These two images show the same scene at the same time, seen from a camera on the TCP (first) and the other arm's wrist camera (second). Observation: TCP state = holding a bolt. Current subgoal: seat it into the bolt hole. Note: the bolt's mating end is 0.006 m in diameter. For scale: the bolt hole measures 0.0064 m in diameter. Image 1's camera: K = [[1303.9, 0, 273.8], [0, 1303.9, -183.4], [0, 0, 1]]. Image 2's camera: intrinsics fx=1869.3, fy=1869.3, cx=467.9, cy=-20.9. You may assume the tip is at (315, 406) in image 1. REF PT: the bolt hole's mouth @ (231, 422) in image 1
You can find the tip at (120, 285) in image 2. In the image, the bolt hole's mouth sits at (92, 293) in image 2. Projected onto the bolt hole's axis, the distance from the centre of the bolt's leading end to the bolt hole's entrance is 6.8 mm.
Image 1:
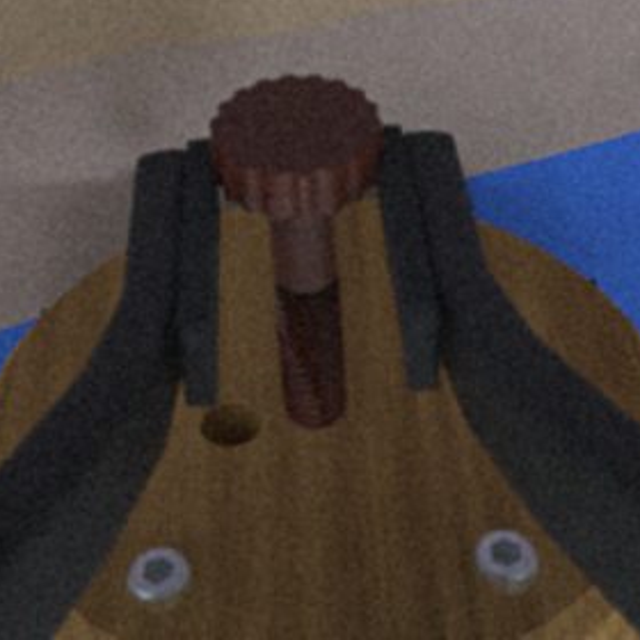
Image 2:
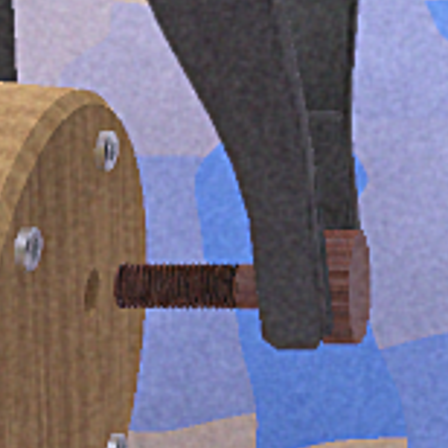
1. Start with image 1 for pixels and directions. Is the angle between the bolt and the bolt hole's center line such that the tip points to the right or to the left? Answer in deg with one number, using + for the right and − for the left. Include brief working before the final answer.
Tip at (315, 406)
30 mm back along its center line: (295, 136)
If it were straight, that would be at (297, 117)
The difference has a component of 4.0 px to the left
At about 11.78 px/mm, that's 4.0 / 11.78 = 0.3 mm
Its back end leans asin(0.3 / 30) = 1° that way, so its tip points to the right
=> 1
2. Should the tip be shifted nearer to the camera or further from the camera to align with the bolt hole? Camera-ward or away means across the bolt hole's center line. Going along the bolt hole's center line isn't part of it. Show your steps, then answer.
Image 1: tip at (315, 406), bolt hole at (231, 422)
Image 2: tip at (120, 285), bolt hole at (92, 293)
Let g be the gap along the axis, d the offset away from image 1's camera, and s the offset to the right in image 1
s ≈ 8.1 mm
In image 1 it looks 0.5 mm out along the axis: 0.75 g + 0.66 d - 0.03 s = 0.5
In image 2 it looks -1.3 mm across the axis (down is positive): 0.84 d + 0.54 s = -1.3
Solving: g = 6.9 mm, d = -6.8 mm
=> Further
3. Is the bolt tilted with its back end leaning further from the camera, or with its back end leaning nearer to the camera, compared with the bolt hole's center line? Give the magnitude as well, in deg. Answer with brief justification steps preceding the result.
Tip at (315, 406)
30 mm back along its center line: (295, 136)
If it were straight, that would be at (297, 117)
The difference has a component of 17.0 px nearer to the camera
At about 6.07 px/mm, that's 17.0 / 6.07 = 2.8 mm
Its back end leans asin(2.8 / 30) = 5° that way, so its tip points further from the camera
=> Nearer, 5°
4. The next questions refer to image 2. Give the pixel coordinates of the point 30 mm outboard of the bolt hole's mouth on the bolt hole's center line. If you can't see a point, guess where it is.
(311, 314)
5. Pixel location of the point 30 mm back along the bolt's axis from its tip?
(349, 286)
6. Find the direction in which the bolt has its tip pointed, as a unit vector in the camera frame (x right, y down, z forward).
[-0.99, 0.02, 0.14]
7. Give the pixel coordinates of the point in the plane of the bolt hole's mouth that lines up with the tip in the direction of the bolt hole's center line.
(69, 280)
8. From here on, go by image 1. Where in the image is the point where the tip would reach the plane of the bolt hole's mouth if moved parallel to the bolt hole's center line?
(319, 466)
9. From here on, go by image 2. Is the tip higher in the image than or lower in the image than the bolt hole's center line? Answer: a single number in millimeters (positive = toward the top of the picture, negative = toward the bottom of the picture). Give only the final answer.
1.3
